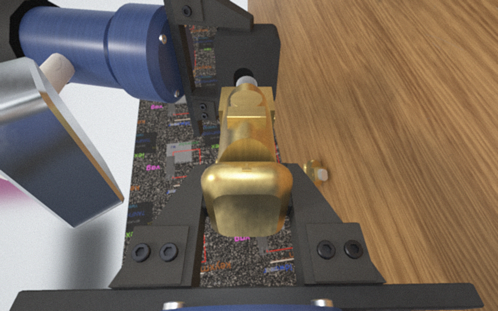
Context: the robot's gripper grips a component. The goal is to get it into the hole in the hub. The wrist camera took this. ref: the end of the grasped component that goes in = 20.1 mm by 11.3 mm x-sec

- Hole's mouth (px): (243, 84)
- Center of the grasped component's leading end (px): (246, 92)
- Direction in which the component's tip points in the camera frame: [-0.01, -0.72, 0.69]
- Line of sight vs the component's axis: 31 deg
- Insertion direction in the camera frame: [-0.01, -0.72, 0.69]
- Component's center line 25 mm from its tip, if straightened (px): (246, 120)
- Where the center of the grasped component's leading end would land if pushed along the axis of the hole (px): (246, 78)

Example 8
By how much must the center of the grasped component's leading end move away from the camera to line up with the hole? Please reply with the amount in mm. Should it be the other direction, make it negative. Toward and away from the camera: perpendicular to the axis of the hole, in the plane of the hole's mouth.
3.7

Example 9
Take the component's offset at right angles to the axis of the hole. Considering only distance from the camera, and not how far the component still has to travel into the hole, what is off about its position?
It is too close to the camera

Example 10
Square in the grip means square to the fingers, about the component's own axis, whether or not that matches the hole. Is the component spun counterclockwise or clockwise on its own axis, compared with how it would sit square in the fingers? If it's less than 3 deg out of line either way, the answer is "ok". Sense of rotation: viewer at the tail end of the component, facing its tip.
ok

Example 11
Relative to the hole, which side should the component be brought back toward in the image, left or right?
Left

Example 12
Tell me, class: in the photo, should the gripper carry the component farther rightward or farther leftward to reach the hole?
It should carry it farther leftward.

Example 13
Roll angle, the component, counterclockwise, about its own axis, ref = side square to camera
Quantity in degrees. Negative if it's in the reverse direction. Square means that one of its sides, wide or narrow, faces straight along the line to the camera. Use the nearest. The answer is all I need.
0

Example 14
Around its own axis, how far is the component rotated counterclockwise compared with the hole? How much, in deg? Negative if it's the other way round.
0

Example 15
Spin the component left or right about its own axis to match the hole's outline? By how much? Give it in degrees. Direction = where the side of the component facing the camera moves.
0 deg
